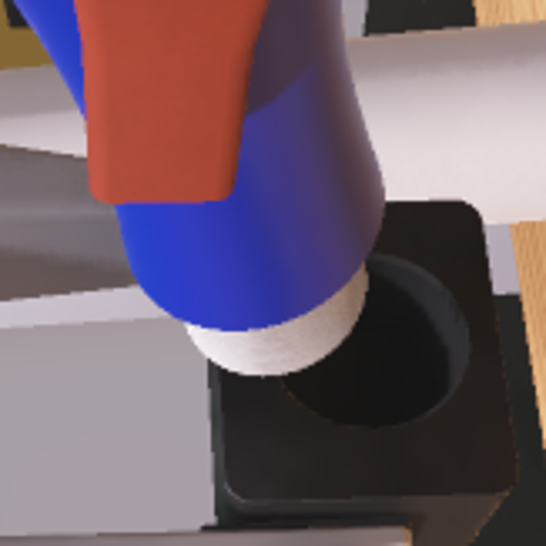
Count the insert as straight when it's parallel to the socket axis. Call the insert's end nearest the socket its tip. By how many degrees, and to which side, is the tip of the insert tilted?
13° to the right
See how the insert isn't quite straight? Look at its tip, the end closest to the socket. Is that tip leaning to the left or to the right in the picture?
Right
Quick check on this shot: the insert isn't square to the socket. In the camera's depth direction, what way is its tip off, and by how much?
Away from the camera, 6°
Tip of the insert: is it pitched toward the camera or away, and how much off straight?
Away, 6°
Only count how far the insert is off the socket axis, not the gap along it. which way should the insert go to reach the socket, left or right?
right
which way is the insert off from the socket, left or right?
left
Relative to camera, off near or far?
Near
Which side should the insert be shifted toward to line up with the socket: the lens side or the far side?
the far side
